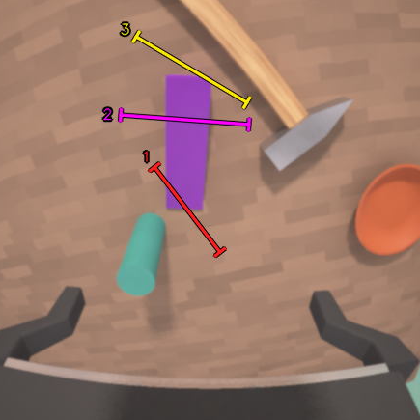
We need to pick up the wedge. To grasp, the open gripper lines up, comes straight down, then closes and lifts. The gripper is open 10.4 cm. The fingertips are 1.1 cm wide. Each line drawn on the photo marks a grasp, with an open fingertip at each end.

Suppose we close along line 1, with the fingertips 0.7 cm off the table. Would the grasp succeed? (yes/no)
no
